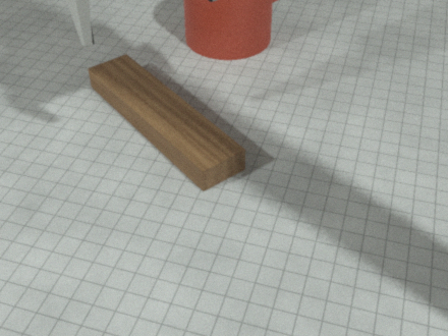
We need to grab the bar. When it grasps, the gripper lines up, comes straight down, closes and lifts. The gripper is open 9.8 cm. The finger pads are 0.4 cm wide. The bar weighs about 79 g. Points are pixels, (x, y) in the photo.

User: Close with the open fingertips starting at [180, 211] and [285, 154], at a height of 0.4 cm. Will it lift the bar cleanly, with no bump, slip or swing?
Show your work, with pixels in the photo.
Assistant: Way in: clear.
Between the pads: nothing. They close 0.7 cm to the side of it.
Answer: No.
